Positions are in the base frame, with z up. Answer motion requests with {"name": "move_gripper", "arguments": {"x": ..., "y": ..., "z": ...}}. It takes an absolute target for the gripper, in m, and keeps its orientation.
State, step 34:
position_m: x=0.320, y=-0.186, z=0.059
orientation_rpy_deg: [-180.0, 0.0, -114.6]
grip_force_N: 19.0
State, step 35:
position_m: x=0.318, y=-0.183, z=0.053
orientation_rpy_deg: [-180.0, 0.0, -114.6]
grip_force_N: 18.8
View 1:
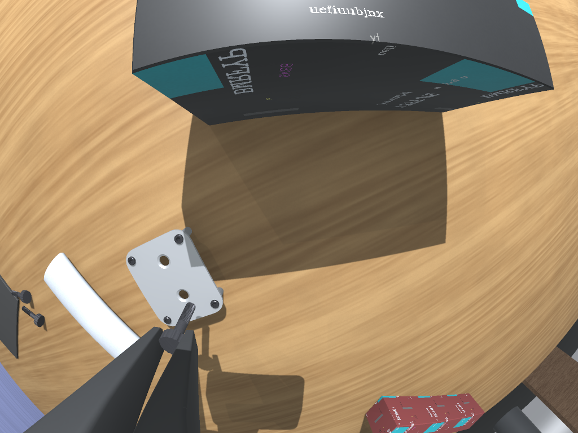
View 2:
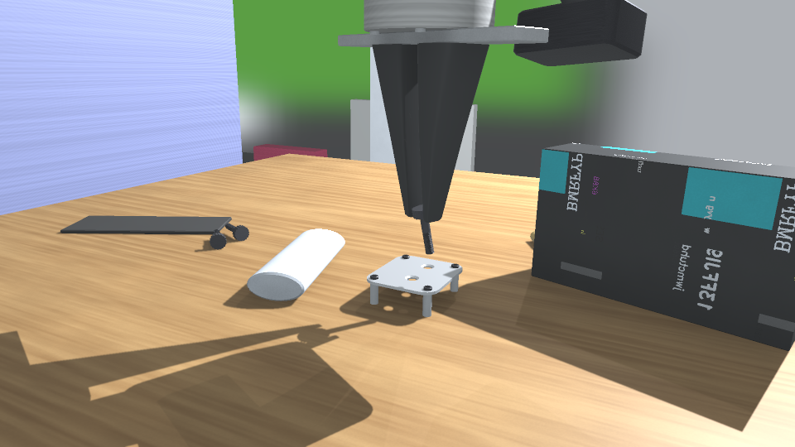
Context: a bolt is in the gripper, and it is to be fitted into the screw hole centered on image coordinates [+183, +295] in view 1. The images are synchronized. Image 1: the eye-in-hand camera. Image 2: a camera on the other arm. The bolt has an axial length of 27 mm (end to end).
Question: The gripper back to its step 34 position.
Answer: {"name": "move_gripper", "arguments": {"x": 0.320, "y": -0.186, "z": 0.059}}
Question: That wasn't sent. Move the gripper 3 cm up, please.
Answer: {"name": "move_gripper", "arguments": {"x": 0.318, "y": -0.183, "z": 0.083}}
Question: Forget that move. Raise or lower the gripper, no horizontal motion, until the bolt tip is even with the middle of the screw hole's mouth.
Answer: {"name": "move_gripper", "arguments": {"x": 0.318, "y": -0.183, "z": 0.036}}
